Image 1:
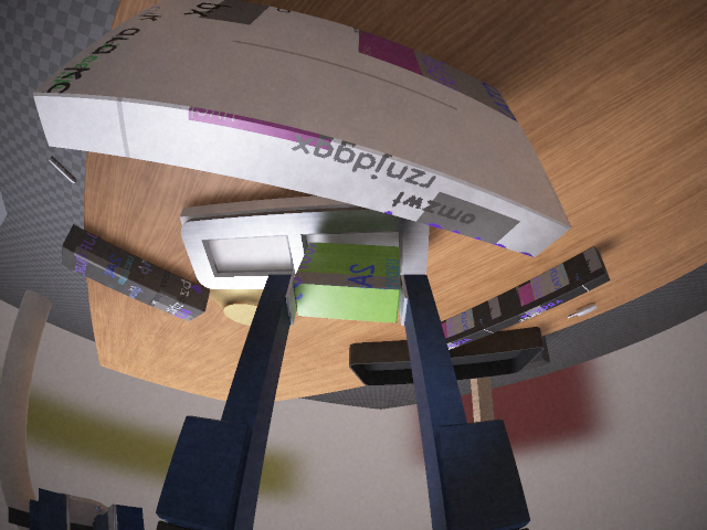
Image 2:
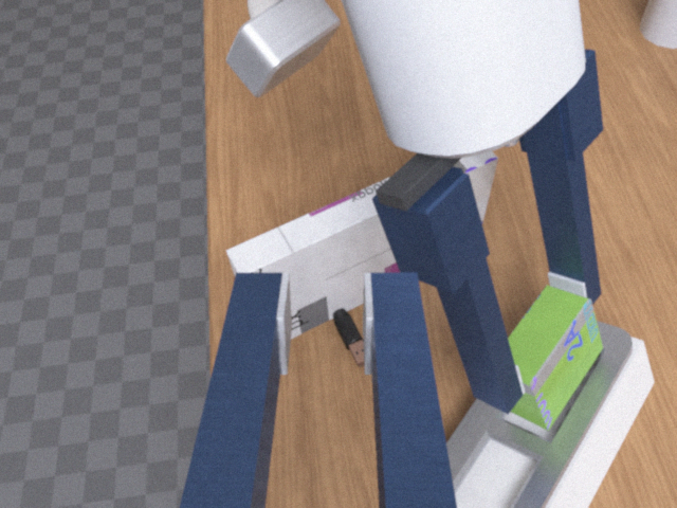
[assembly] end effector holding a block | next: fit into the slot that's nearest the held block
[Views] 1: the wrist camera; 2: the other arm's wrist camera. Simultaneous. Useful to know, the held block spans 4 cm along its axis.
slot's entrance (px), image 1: (352, 254)
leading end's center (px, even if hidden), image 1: (354, 260)
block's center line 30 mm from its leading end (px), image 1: (348, 291)
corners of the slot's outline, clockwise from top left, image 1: (304, 237), (399, 233), (399, 270), (310, 272)
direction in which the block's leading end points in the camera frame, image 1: [0.11, -0.55, 0.83]
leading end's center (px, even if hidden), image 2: (555, 379)
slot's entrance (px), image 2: (551, 383)
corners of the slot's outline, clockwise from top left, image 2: (552, 334), (600, 351), (549, 438), (500, 415)
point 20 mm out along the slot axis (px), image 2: (545, 358)
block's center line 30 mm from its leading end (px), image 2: (543, 344)
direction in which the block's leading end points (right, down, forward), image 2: [0.40, 0.67, 0.62]
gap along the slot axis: 3 mm
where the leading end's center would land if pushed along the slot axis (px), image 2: (556, 383)
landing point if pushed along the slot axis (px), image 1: (354, 257)

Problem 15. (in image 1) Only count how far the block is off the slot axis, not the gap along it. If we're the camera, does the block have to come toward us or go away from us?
toward us

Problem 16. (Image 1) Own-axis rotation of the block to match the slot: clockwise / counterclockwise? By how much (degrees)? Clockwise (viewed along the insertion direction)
counterclockwise, 4°

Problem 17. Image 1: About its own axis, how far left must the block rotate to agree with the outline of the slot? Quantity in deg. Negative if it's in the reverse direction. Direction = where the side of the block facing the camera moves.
4

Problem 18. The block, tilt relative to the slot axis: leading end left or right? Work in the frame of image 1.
right

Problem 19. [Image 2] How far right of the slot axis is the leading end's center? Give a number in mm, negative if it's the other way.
2

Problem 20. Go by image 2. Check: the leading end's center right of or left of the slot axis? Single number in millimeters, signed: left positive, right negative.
-2
